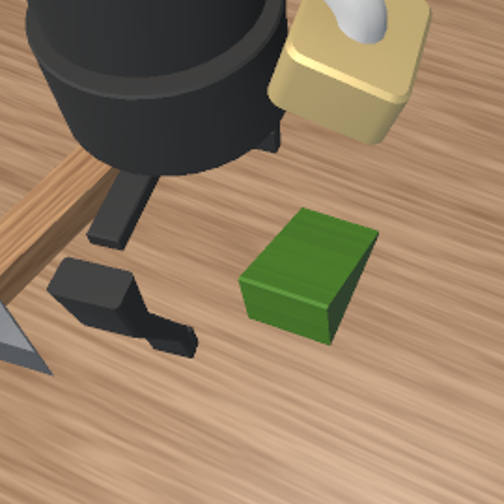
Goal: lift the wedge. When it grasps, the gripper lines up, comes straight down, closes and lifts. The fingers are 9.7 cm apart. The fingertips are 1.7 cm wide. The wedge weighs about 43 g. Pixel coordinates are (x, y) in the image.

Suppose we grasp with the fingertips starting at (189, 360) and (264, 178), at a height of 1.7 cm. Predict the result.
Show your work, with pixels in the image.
Way in: clear.
Between the pads: nothing. They close 0.4 cm to the side of it.
Answer: The fingers miss it, and close on air.
